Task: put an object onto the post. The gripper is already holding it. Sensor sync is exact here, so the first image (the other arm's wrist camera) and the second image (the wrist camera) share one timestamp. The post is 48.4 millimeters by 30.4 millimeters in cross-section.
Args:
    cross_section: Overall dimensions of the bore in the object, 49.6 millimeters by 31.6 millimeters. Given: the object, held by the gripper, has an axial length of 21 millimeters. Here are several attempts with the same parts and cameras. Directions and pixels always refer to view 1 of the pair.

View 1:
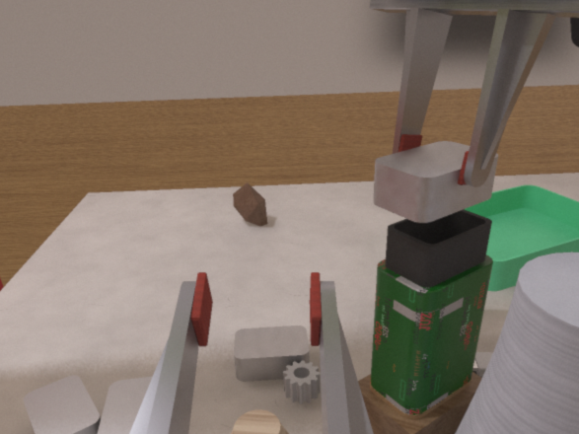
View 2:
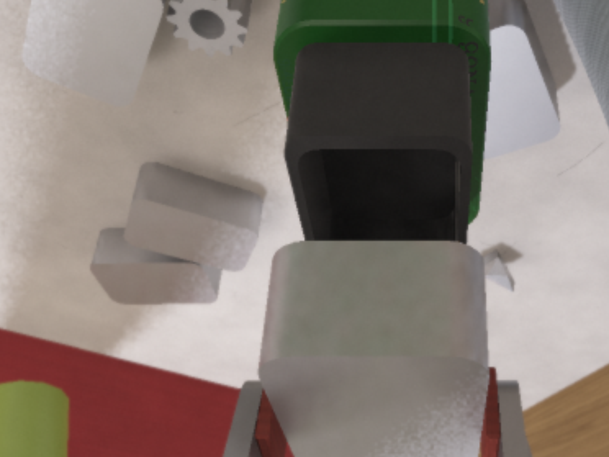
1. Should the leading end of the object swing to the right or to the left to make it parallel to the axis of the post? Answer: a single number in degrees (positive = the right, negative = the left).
0
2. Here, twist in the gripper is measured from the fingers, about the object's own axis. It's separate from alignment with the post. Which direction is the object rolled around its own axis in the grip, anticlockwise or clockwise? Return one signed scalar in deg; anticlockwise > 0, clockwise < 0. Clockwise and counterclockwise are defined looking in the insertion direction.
0
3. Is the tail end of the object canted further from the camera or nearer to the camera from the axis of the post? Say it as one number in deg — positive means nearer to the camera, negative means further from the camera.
0
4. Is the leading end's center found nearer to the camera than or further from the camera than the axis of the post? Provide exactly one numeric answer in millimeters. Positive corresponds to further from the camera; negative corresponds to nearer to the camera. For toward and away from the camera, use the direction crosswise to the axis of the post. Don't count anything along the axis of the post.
-6.5
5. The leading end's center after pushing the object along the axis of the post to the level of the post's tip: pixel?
(428, 228)
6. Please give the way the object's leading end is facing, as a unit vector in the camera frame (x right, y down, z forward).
[0.03, 0.87, 0.49]
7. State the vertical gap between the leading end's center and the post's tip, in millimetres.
15.2

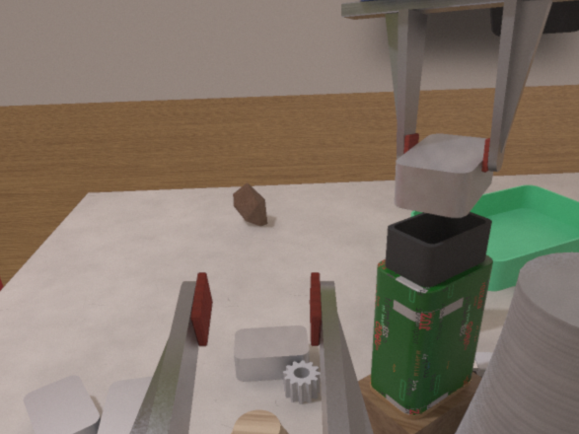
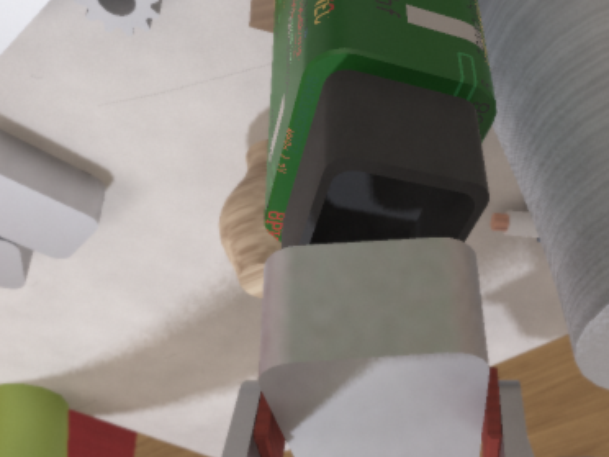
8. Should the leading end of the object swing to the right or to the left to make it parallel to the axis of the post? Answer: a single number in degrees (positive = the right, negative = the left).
-1
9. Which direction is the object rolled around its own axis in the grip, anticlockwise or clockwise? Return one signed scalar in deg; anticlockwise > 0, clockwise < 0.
+1
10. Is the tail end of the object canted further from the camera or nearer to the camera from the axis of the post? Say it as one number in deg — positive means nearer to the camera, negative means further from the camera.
+2
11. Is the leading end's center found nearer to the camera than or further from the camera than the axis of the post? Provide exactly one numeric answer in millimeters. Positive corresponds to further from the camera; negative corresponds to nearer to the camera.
+0.2
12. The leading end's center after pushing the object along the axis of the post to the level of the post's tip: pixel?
(440, 223)
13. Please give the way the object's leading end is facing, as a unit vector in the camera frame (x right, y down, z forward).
[0.06, 0.86, 0.51]
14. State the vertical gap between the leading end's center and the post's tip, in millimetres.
16.6

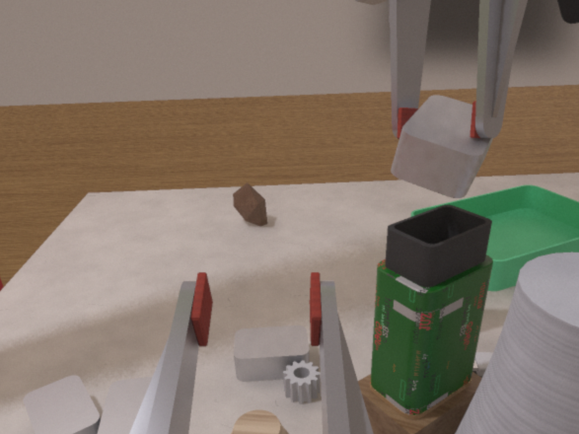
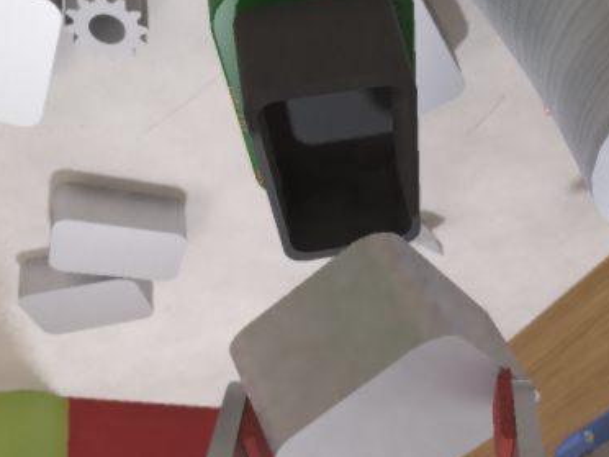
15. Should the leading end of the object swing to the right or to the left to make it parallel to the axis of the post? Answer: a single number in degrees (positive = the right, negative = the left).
+12
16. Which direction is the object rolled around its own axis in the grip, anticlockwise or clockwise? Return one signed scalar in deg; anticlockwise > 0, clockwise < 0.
+27
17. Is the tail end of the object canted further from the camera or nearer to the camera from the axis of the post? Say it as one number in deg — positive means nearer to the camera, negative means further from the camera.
+10
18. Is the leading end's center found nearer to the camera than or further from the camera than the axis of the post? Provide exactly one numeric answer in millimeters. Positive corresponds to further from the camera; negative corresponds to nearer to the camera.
-4.8
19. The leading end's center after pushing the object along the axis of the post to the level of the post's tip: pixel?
(432, 227)
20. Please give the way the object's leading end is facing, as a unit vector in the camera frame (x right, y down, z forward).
[-0.12, 0.74, 0.66]
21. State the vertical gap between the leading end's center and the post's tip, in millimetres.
32.4
